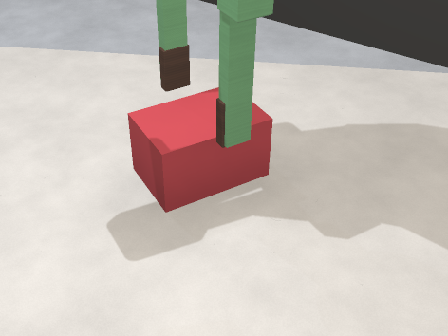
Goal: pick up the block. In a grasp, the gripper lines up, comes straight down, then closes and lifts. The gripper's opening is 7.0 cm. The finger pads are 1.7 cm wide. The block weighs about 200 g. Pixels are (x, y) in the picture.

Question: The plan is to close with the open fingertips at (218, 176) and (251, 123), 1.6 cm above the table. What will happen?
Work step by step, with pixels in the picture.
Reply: Way in: a finger hits the block at (205, 135).
Answer: A finger hits the block on the way in.
